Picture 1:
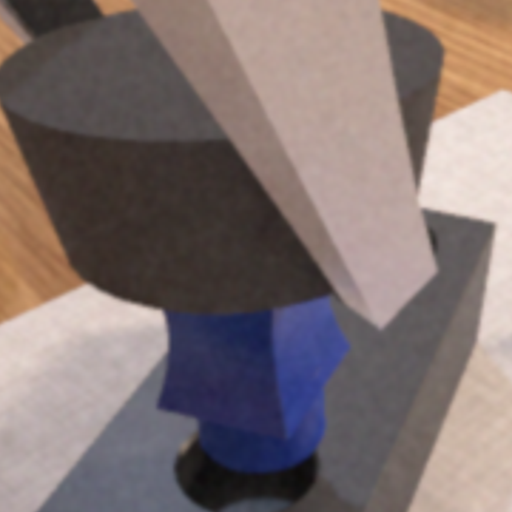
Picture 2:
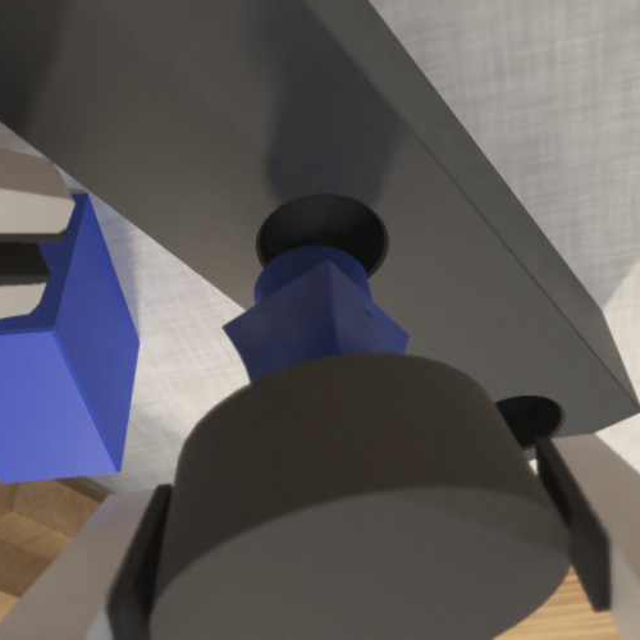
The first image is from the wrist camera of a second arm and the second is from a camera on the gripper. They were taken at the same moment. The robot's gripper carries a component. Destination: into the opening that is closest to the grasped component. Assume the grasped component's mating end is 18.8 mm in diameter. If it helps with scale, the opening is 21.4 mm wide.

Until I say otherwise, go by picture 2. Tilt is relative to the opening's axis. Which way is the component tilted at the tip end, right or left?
Left
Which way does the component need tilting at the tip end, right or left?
Right
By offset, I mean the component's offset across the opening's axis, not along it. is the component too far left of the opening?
yes
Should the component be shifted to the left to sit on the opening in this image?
No
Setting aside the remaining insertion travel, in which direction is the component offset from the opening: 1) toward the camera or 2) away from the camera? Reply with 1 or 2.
2
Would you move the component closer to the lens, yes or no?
Yes
